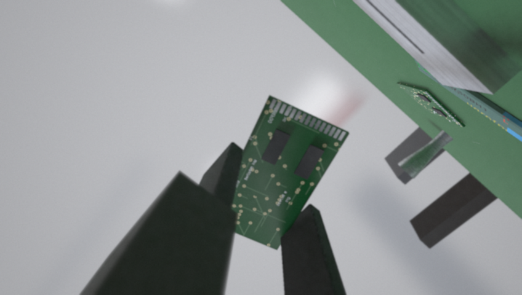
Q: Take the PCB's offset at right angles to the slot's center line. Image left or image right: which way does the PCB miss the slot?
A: Image right
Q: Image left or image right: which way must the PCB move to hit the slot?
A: Image left
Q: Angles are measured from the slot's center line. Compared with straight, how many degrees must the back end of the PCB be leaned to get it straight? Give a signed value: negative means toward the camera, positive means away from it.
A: -6°
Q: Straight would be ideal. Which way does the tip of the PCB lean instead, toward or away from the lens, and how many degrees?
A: Toward the lens, 6°
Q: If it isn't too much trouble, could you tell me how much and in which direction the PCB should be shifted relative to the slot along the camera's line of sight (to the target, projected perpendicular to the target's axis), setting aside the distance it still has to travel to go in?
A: 4.1 mm toward the camera
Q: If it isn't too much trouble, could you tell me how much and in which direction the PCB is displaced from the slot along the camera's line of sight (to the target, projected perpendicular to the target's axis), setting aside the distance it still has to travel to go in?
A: 4.1 mm away from the camera
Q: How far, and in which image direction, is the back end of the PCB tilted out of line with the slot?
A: 14° to the right
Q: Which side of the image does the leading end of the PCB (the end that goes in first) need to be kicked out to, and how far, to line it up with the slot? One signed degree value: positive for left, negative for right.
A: -14°
